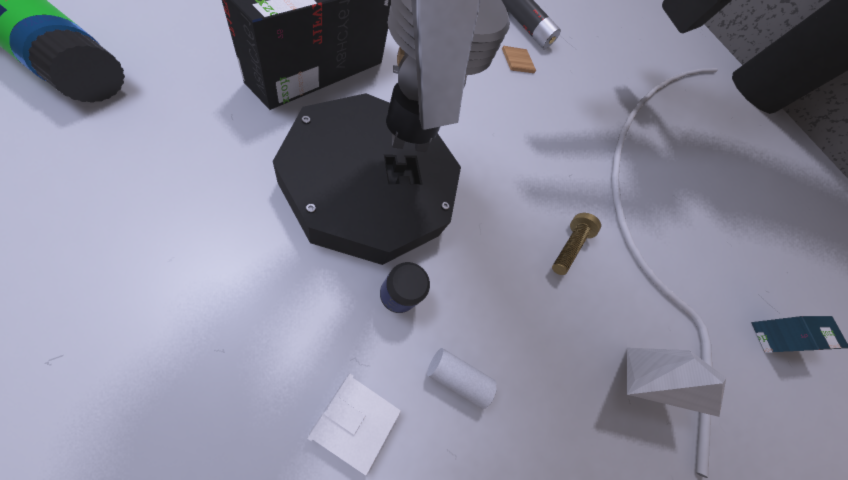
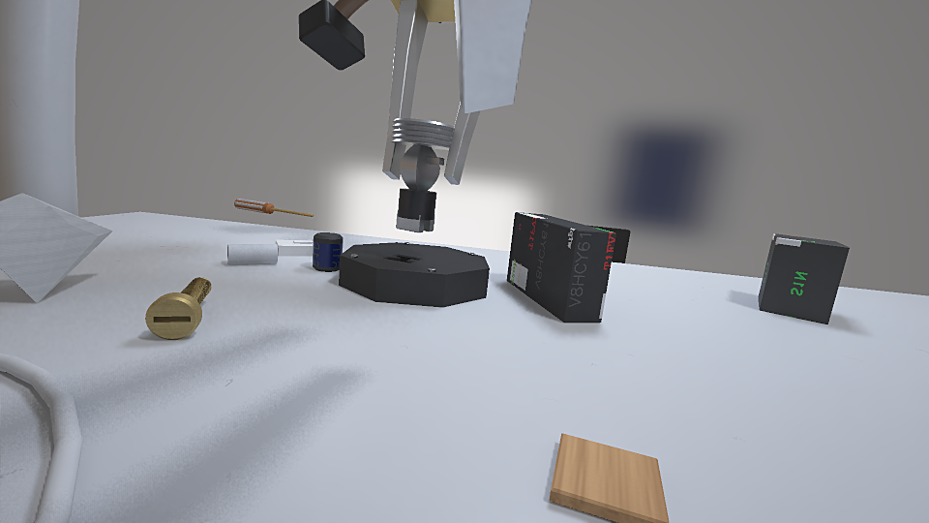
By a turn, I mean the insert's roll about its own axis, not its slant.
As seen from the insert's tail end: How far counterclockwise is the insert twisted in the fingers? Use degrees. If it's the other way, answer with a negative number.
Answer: -10
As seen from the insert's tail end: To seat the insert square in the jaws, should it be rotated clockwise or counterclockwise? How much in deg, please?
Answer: 10° counterclockwise
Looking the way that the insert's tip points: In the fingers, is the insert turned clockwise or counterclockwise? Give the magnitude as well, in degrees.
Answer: 10° clockwise
